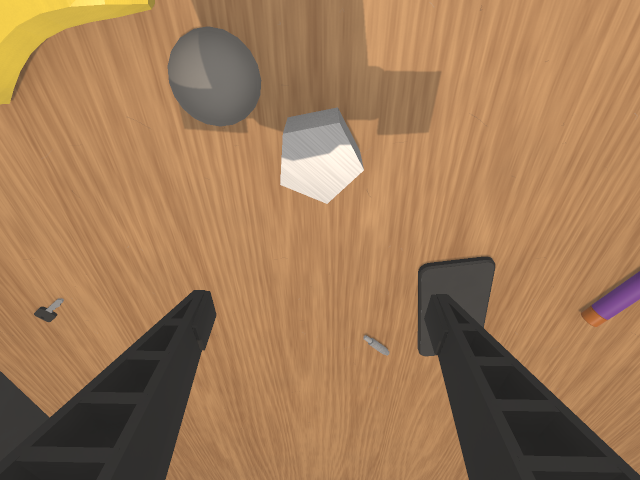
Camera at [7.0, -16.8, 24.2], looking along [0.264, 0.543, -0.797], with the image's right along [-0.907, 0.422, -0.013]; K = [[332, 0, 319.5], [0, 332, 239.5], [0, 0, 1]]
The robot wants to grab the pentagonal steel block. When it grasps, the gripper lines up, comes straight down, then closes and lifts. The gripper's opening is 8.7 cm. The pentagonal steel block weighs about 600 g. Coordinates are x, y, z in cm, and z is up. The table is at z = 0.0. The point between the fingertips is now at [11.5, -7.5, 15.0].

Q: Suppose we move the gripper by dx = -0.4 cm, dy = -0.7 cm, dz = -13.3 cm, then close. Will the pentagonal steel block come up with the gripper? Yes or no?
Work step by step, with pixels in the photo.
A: Open fingertips: [262, 154] and [384, 156]
Their height above the table: 1.7 cm
Way in: clear.
The fingers overlap it by 1.6 cm from their tips.
Width at the pads: 5.6 cm
Once gripped, the pads press on it head-on.
Weight: about 600 g
Center of mass: [319, 154], 0.4 cm horizontally from the middle of where it's gripped
The pads can hold that.
Answer: Yes
